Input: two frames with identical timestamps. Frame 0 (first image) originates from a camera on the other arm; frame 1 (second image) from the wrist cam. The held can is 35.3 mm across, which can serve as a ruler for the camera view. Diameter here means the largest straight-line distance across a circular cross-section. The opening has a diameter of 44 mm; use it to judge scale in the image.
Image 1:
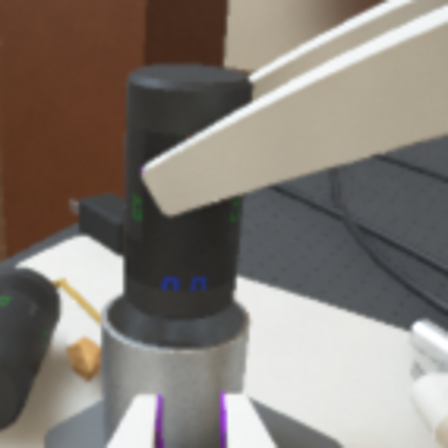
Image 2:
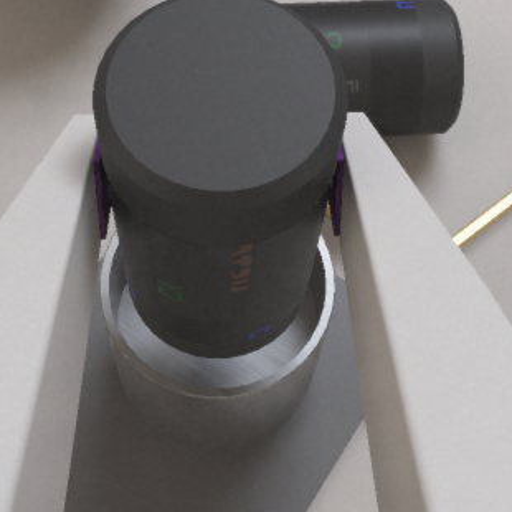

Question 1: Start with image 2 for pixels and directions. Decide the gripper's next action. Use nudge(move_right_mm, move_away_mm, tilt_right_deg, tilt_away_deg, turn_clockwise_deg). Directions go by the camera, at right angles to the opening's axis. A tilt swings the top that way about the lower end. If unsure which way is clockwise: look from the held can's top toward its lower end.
nudge(0.0, 0.8, 0, 0, 0)
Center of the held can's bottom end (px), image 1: x=178, y=297
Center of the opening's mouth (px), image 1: x=175, y=314
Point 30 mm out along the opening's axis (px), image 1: x=179, y=226
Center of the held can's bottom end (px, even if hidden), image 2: x=218, y=274
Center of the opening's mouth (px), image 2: x=218, y=281
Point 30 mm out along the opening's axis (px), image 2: x=219, y=221
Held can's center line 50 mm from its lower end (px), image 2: x=220, y=158
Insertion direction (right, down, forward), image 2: [-0.04, 0.44, 0.90]
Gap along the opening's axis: 6.1 mm
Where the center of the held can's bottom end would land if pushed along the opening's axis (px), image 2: x=218, y=285
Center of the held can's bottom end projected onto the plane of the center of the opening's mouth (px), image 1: x=178, y=314

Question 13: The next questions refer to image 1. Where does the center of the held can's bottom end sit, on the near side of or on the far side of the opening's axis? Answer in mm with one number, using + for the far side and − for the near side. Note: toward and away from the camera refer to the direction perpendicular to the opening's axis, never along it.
-0.1
